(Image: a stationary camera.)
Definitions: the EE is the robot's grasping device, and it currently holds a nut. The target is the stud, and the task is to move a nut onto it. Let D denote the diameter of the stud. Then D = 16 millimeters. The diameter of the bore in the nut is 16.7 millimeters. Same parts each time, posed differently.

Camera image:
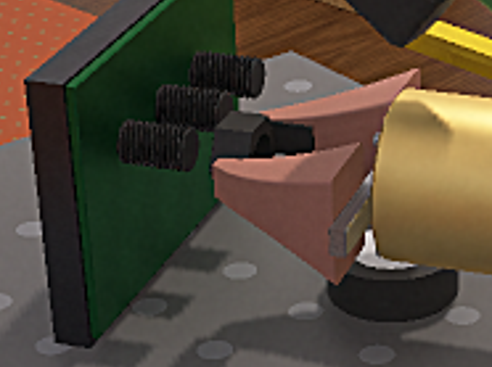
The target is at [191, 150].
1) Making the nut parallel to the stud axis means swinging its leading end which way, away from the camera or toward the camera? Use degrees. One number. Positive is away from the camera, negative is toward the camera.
0
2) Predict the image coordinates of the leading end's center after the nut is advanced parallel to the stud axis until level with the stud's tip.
[192, 148]

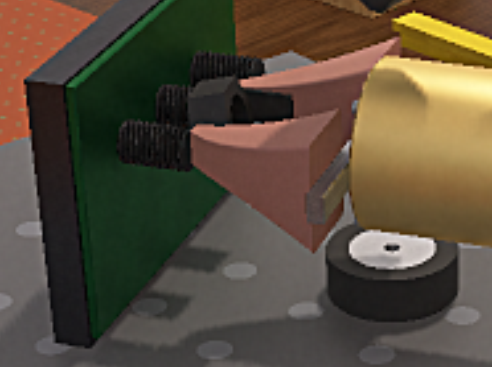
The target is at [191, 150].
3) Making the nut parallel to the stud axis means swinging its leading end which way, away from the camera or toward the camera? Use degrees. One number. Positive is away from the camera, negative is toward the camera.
0
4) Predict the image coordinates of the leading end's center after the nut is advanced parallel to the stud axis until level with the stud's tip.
[188, 122]

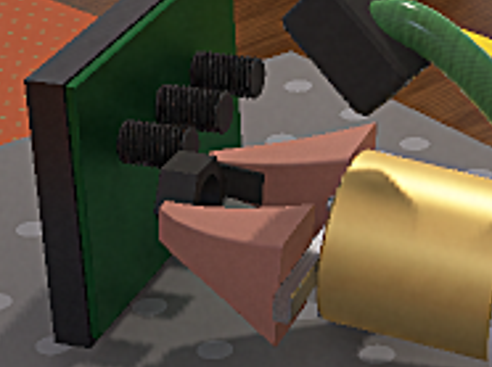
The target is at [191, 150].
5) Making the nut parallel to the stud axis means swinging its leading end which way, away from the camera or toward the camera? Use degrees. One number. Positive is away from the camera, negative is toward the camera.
-1
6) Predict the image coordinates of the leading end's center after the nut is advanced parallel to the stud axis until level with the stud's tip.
[168, 192]

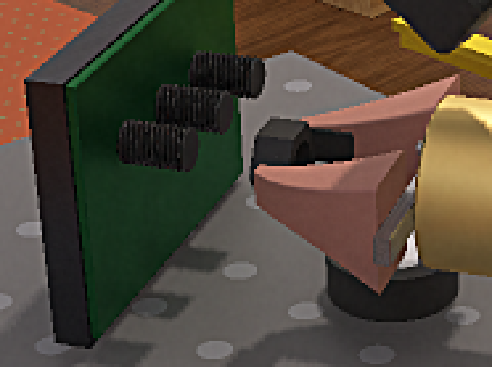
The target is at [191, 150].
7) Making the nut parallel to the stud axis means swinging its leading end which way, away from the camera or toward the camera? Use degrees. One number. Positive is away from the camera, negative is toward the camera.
0
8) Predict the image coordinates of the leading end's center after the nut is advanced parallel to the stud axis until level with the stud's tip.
[191, 150]

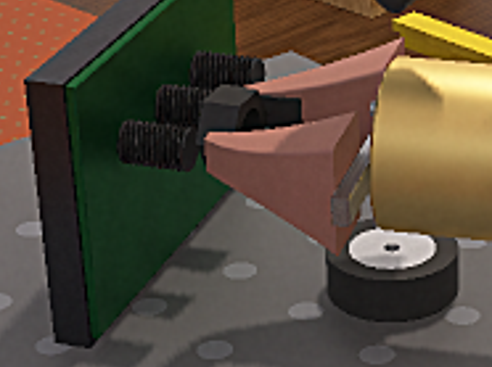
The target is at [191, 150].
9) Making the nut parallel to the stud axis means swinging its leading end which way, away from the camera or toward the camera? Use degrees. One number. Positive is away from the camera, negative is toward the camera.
-3
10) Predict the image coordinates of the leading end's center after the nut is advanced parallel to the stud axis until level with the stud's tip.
[187, 123]

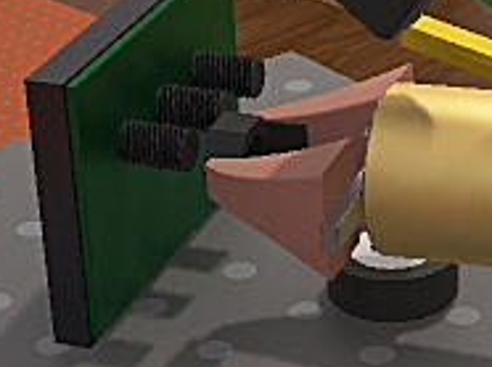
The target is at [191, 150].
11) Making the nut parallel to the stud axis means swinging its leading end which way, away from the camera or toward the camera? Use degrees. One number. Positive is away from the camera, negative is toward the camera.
0
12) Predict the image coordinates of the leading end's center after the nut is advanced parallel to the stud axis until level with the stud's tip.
[191, 149]

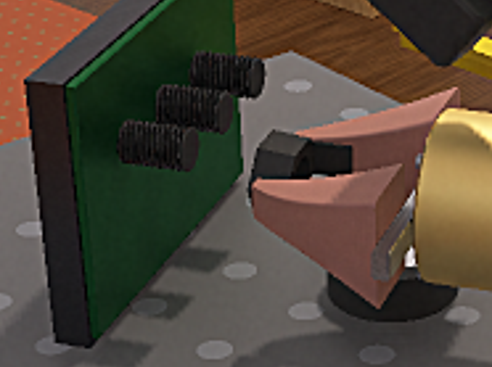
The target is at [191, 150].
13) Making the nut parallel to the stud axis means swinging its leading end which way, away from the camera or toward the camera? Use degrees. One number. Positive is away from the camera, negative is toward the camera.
3
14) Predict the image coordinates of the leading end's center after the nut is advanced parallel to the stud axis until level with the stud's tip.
[184, 161]

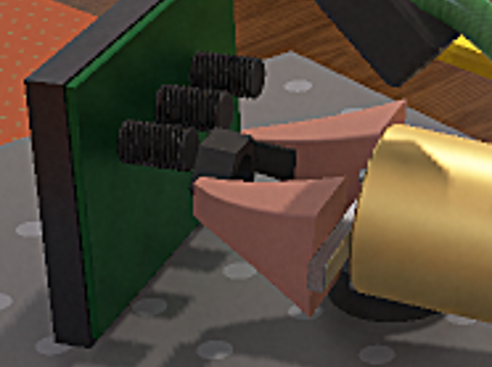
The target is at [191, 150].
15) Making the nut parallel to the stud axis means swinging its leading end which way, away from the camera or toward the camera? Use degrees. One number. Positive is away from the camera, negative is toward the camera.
2
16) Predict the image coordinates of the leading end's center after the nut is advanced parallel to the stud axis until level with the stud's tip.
[186, 166]
